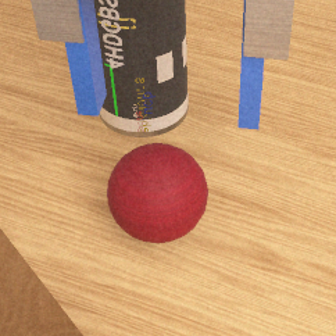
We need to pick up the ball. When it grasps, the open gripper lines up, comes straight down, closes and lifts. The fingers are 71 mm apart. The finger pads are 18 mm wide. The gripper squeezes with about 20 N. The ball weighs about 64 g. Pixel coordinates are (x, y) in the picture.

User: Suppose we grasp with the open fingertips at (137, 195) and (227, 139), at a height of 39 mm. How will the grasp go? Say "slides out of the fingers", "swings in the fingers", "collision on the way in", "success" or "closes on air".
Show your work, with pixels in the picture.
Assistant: Way in: a finger hits the ball at (131, 174).
Answer: collision on the way in
